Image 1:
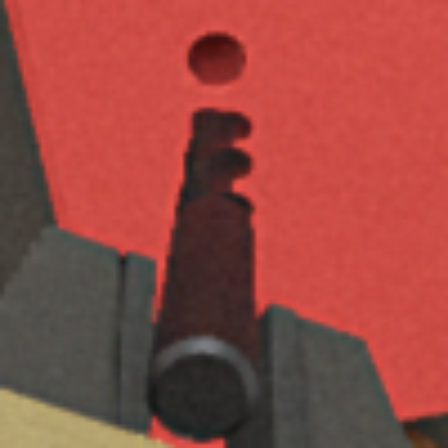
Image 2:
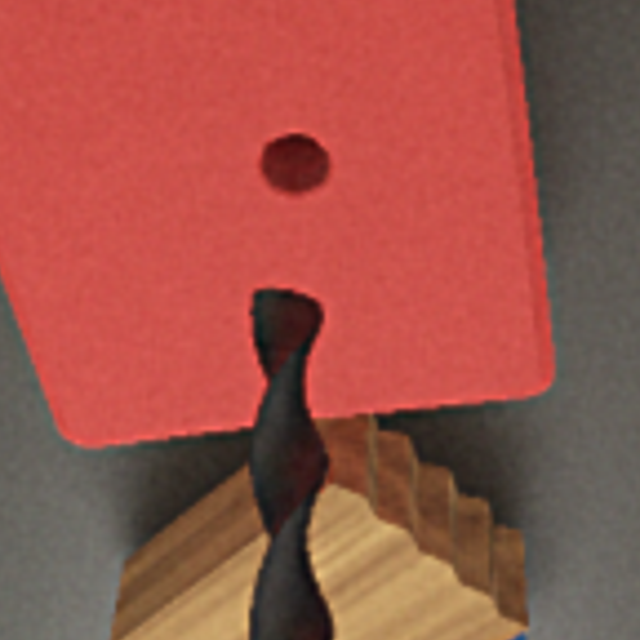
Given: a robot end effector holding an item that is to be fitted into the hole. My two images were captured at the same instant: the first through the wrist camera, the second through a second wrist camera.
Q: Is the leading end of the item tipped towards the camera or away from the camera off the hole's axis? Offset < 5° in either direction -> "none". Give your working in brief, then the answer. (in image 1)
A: Leading end at (221, 124)
50 mm back along its center line: (208, 298)
If it were straight, that would be at (258, 442)
The difference has a component of 140.1 px towards the camera
At about 14.28 px/mm, that's 140.1 / 14.28 = 9.8 mm
Its tail end leans asin(9.8 / 50) = 11° that way, so its leading end points away from the camera
=> away

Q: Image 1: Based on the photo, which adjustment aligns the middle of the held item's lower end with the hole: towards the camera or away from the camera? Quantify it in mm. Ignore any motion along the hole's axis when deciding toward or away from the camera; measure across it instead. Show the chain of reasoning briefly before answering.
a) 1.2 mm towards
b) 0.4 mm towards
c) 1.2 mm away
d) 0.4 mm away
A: Image 1: leading end at (221, 124), hole at (216, 61)
Image 2: leading end at (287, 301), hole at (295, 165)
Let g be the gap along the axis, d the offset away from image 1's camera, and s the offset to the right in image 1
s ≈ -0.3 mm
In image 1 it looks 5.6 mm out along the axis: 0.35 g + 0.94 d = 5.6
In image 2 it looks 10.3 mm out along the axis: 0.49 g - 0.85 d + 0.19 s = 10.3
Solving: g = 19.1 mm, d = -1.2 mm
=> c
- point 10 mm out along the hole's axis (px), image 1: (221, 98)
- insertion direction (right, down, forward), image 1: [-0.04, -0.44, 0.90]
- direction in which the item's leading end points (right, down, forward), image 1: [0.02, -0.27, 0.96]
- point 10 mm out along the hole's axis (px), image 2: (288, 226)
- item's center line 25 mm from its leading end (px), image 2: (291, 572)
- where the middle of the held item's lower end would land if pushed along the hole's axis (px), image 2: (300, 176)
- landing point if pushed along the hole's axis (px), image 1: (212, 50)

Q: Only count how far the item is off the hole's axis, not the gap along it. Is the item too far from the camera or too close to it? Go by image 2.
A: Too far from the camera, by 1.1 mm.
